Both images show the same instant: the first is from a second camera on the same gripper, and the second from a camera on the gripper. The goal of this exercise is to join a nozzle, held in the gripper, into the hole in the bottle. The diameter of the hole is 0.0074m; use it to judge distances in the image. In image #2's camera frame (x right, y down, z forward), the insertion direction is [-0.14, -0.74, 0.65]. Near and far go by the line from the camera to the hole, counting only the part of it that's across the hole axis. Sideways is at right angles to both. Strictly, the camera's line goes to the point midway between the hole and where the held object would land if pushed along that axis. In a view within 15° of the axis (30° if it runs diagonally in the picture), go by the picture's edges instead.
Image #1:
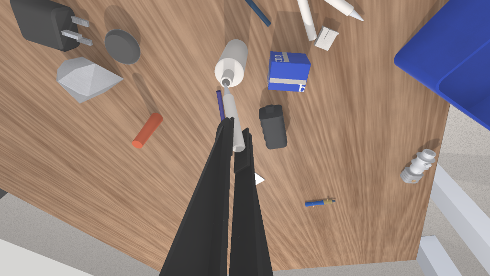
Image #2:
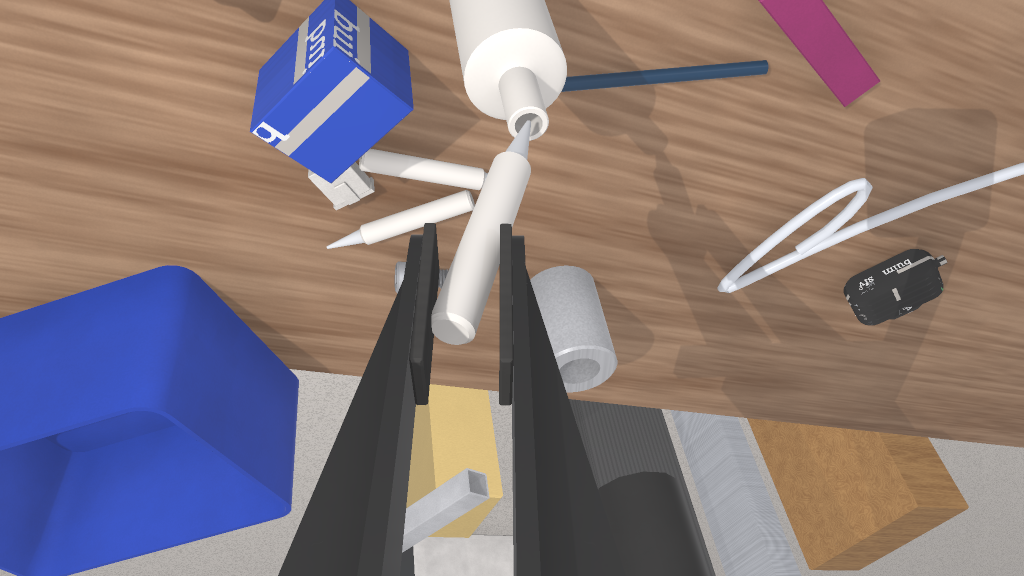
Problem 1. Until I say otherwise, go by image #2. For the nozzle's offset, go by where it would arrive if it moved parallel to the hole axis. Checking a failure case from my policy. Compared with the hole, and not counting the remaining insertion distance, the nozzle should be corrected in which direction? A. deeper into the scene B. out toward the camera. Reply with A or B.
A
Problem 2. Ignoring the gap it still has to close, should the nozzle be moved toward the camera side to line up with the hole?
No
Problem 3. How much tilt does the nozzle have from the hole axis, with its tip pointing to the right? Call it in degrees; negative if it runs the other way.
+21
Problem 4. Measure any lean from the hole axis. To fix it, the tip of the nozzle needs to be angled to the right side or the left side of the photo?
It needs to be angled to the left side.
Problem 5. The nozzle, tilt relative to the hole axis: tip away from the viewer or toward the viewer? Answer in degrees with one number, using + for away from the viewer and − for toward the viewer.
+6
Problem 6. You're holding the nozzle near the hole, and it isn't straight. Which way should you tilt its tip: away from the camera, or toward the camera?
toward
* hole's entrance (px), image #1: [225, 82]
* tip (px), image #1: [225, 83]
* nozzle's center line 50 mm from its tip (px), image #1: [234, 126]
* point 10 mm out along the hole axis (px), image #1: [224, 87]
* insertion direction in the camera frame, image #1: [0.06, -0.64, 0.77]
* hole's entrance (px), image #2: [528, 125]
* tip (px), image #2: [528, 122]
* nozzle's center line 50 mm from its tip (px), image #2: [478, 256]
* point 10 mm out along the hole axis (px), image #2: [535, 148]
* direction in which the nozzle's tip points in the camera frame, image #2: [0.23, -0.72, 0.65]
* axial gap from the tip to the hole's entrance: 0.4 mm
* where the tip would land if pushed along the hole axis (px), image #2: [528, 121]
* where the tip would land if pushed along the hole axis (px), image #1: [225, 83]
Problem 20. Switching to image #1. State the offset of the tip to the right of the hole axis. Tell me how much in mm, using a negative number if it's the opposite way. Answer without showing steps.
-0.3
